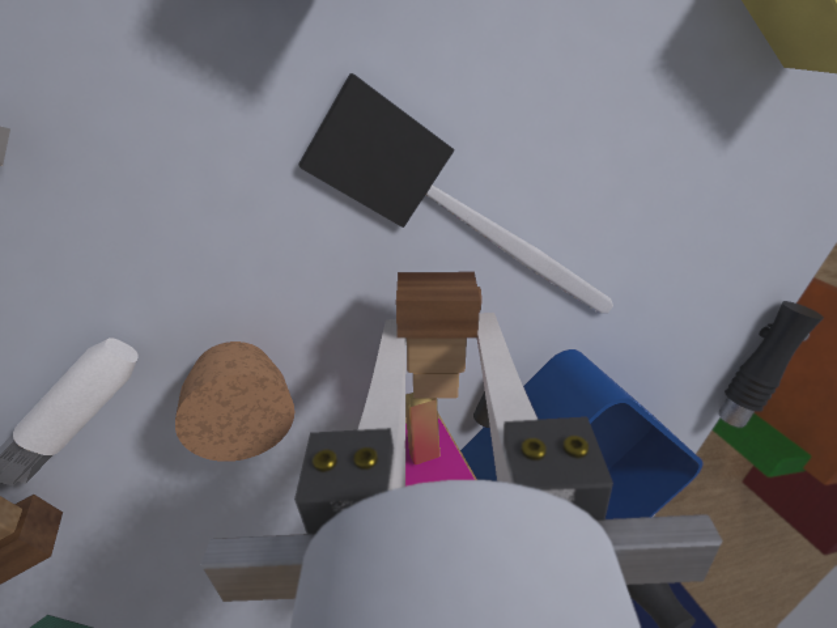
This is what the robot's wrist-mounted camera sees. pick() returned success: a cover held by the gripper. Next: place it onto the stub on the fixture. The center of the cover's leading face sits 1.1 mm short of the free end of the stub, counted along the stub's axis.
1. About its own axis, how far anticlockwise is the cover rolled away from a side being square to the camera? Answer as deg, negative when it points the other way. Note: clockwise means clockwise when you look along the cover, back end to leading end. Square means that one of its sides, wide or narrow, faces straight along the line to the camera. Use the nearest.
2
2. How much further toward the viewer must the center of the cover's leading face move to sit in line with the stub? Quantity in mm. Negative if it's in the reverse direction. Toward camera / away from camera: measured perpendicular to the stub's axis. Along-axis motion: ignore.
1
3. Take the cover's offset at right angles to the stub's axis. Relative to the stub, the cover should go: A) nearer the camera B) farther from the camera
A
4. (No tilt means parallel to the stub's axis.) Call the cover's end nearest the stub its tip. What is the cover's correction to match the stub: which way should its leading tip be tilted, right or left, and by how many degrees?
Right, 3 degrees
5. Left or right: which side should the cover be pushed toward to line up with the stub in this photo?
left
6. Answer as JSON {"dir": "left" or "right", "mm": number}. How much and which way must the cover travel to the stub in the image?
{"dir": "left", "mm": 5}
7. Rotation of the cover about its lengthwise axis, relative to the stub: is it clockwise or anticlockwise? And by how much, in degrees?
Clockwise, 20 degrees
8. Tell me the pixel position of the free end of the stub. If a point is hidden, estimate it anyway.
(419, 393)
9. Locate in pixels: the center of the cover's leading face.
(435, 387)
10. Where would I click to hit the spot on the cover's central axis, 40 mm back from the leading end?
(437, 288)
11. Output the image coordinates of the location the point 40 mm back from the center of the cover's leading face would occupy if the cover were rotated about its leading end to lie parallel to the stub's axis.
(429, 290)
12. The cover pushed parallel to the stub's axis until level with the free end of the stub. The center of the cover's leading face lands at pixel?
(435, 390)
